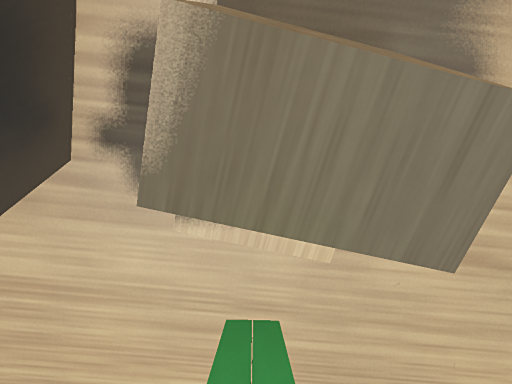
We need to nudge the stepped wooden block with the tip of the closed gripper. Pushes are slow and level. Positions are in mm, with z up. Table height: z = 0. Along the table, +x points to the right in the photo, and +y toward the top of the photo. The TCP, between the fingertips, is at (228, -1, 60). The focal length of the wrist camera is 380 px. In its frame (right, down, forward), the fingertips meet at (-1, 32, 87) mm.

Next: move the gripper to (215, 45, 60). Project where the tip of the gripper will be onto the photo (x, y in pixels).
(177, 142)

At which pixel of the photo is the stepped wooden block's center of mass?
(295, 127)

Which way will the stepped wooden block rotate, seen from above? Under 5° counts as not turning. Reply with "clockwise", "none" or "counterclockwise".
clockwise
